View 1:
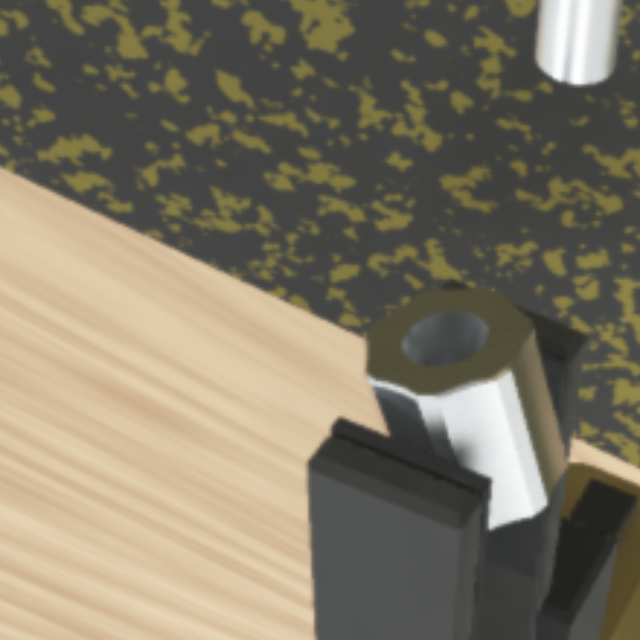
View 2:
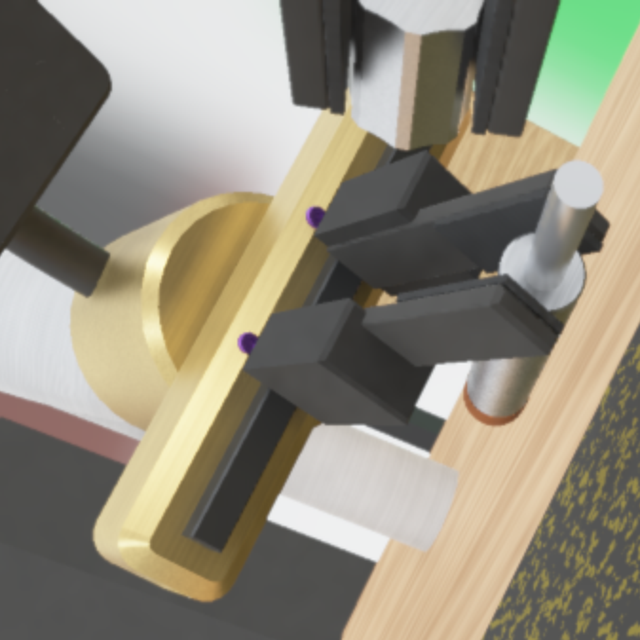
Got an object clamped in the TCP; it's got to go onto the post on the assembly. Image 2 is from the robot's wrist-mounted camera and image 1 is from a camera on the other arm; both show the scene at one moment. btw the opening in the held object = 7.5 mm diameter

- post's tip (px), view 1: (575, 59)
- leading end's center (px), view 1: (445, 338)
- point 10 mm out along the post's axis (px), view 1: (566, 149)
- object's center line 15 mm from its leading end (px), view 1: (482, 460)
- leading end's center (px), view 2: (407, 104)
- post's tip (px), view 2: (578, 184)
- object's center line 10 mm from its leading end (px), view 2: (414, 36)
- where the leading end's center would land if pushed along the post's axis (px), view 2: (404, 162)
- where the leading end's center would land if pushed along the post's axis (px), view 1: (449, 211)
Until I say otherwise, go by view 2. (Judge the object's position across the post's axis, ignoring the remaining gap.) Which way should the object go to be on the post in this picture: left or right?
right
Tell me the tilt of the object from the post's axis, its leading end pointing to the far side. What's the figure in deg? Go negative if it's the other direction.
-16
